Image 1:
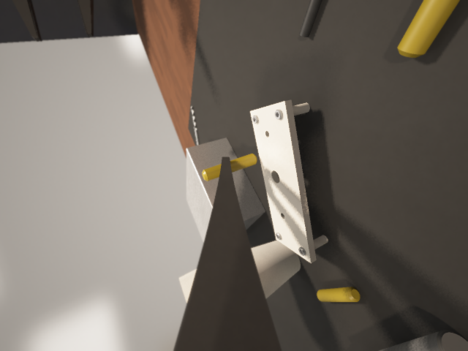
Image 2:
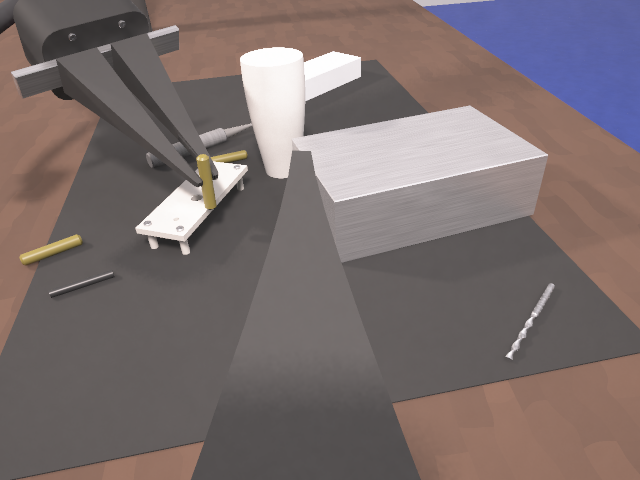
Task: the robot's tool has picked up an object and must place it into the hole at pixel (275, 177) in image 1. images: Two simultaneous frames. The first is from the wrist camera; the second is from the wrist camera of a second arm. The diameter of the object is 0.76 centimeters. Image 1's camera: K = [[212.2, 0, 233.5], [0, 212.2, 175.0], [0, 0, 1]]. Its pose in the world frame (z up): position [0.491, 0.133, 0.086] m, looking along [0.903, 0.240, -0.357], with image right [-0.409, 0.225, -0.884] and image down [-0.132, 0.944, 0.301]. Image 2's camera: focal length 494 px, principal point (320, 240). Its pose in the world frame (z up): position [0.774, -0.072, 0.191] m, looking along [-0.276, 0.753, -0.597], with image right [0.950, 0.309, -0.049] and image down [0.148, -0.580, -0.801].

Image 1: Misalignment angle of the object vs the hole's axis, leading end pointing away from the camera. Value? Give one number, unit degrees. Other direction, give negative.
-2.1
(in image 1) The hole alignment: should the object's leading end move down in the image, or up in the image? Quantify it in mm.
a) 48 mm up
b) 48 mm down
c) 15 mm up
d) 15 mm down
d
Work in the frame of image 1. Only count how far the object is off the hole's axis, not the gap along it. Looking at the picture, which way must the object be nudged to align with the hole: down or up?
Down
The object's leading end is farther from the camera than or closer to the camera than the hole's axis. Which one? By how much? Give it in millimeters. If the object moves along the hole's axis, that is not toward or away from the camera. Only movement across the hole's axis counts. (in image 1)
farther, 14 mm
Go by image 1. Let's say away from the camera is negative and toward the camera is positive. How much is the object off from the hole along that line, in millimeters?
-14 mm
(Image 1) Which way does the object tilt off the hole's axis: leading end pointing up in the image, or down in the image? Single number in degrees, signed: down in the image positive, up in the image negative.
-1.1
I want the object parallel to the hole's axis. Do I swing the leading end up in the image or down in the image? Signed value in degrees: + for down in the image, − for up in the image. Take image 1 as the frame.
+1.1
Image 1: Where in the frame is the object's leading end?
(255, 158)
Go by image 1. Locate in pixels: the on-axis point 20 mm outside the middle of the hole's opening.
(247, 187)
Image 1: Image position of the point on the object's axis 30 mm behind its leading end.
(213, 172)
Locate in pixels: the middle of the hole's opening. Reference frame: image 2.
(196, 197)
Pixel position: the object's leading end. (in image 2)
(210, 207)
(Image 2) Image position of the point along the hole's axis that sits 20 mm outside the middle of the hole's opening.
(190, 171)
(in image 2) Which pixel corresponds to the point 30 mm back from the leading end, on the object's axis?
(204, 166)
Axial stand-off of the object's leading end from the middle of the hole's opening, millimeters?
2 mm
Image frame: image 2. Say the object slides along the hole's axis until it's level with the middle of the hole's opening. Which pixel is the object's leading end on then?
(211, 210)
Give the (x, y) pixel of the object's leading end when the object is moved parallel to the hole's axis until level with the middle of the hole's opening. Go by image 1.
(257, 157)
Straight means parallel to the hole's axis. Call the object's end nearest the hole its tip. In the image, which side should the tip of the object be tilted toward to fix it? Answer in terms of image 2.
Right
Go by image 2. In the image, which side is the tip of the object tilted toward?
Left
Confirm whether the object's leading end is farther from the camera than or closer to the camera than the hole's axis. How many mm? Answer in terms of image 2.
closer, 19 mm
